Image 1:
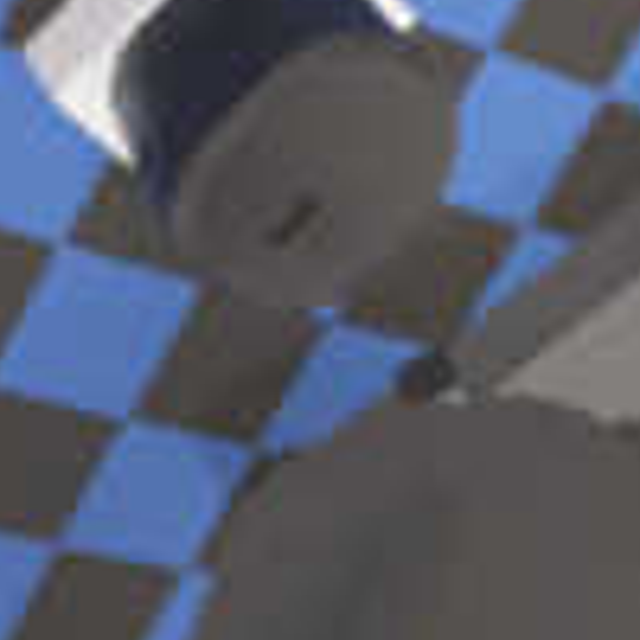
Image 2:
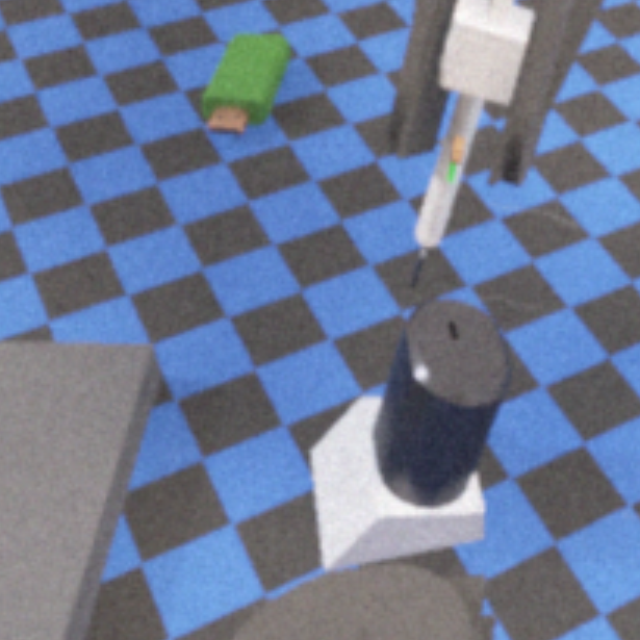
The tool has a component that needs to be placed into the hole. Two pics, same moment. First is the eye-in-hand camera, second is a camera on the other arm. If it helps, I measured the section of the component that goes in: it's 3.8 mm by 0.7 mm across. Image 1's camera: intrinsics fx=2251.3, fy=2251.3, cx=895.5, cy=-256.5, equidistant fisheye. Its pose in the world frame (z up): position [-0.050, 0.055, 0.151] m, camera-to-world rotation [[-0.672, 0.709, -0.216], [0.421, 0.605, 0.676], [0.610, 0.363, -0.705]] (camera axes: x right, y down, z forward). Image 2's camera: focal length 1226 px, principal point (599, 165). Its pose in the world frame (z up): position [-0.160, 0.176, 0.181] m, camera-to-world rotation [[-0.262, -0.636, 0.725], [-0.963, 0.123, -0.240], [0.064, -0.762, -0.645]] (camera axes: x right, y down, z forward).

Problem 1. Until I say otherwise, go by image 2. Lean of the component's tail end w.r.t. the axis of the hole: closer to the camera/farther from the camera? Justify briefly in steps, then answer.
Tip at (414, 281)
30 mm back along its center line: (467, 108)
If it were straight, that would be at (464, 123)
The difference has a component of 17.6 px farther from the camera
At about 4.07 px/mm, that's 17.6 / 4.07 = 4.3 mm
Its tail end leans asin(4.3 / 30) = 8° that way, so its tip points closer to the camera
So: farther
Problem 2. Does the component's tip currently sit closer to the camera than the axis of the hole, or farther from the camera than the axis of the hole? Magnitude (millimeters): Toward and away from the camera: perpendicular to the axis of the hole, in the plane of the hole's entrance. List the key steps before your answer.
Image 2: tip at (414, 281), hole at (453, 329)
Image 1: tip at (419, 360), hole at (295, 224)
Let g be the gap along the axis, d the offset away from image 2's camera, and s the offset to the right in image 2
s ≈ -8.0 mm
In image 2 it looks 4.8 mm out along the axis: 0.72 g + 0.69 d + 0.02 s = 4.8
In image 1 it looks 1.9 mm across the axis (right is positive): -0.99 d + 0.12 s = 1.9
Solving: g = 9.7 mm, d = -2.9 mm
So: closer, 2.9 mm
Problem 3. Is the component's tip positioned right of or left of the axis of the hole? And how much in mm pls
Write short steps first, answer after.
Tip at (414, 281), hole at (453, 329)
Gap along the axis ≈ 9.7 mm
Pushed straight in, it lands at (399, 326)
Its miss has a component of 51.7 px left
Scale that way ≈ 6.47 px/mm
Offset = 51.7 / 6.47 = 8.0 mm
So: left, 8.0 mm
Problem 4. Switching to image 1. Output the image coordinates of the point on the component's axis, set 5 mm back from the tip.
(433, 399)
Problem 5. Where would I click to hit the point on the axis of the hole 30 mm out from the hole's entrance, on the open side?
(429, 428)
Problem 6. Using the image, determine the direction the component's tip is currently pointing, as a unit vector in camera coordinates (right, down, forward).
[-0.36, -0.26, 0.90]
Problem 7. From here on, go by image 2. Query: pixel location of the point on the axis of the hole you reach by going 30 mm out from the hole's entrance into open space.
(504, 183)
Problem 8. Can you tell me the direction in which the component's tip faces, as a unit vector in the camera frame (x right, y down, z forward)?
[-0.31, 0.84, 0.44]
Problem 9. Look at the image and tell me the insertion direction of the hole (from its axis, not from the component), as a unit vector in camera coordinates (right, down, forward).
[-0.31, 0.77, 0.56]
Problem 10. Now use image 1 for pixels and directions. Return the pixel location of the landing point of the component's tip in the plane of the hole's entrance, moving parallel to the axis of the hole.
(377, 299)
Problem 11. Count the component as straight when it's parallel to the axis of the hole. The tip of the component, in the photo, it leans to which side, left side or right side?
right
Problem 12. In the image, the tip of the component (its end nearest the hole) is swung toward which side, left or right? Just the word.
right
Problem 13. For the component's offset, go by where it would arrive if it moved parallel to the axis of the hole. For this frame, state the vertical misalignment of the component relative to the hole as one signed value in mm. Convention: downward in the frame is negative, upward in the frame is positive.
-6.7 mm
